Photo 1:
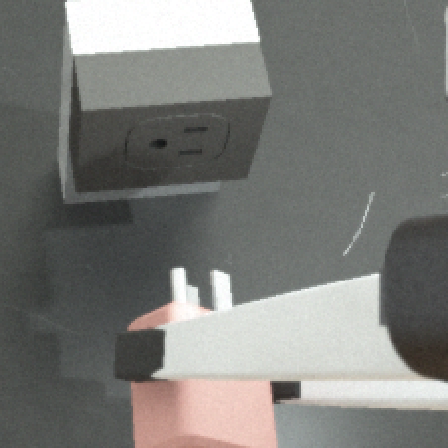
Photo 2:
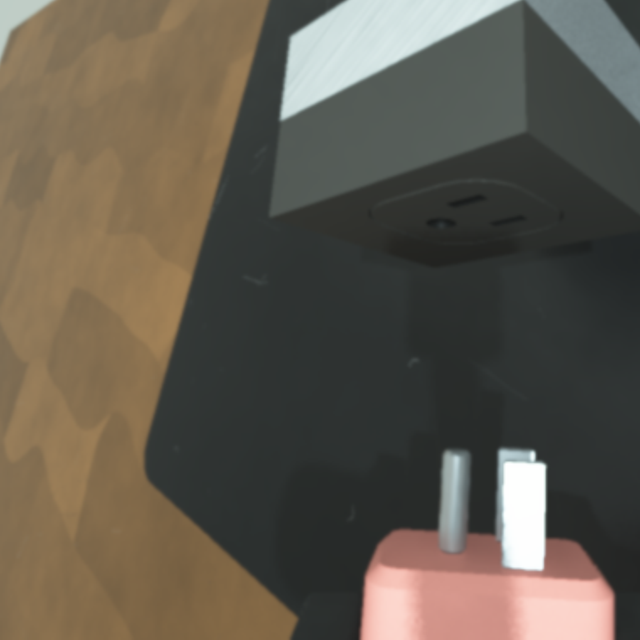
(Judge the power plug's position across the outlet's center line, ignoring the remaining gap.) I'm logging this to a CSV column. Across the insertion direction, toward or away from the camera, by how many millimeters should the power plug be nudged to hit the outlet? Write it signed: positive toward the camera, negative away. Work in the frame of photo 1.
9

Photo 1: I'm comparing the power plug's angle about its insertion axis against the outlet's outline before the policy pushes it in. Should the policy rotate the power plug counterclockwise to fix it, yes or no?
Yes.

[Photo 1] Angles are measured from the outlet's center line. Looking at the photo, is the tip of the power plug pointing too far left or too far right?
It's pointing too far right.

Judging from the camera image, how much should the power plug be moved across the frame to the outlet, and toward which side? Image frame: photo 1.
3 mm toward the right

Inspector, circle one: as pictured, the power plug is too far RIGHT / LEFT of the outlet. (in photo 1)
Left
